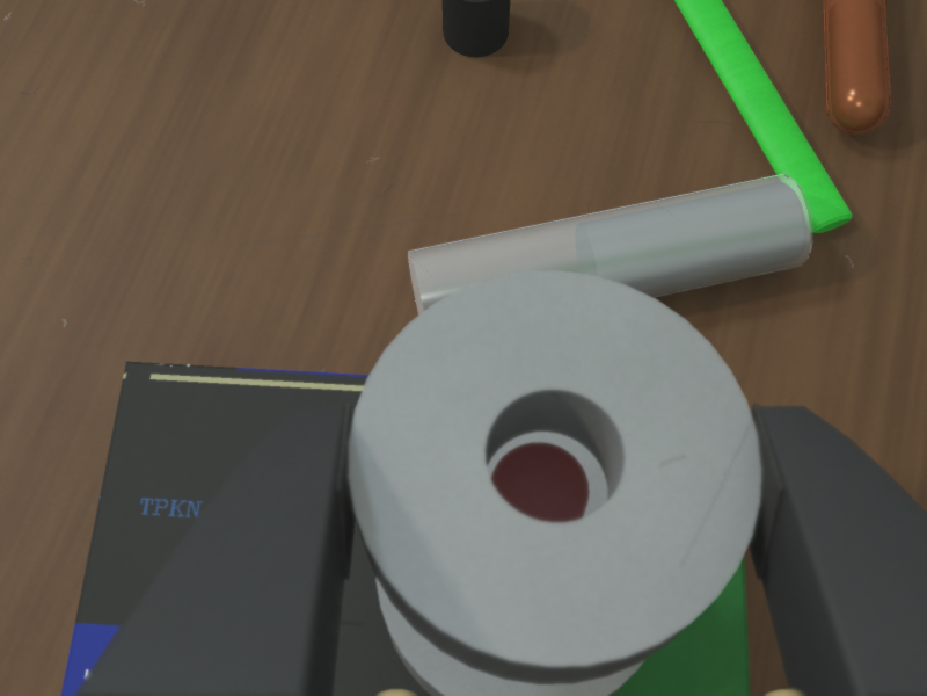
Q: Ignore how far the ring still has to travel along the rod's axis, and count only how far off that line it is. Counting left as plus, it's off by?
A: -0.8 mm
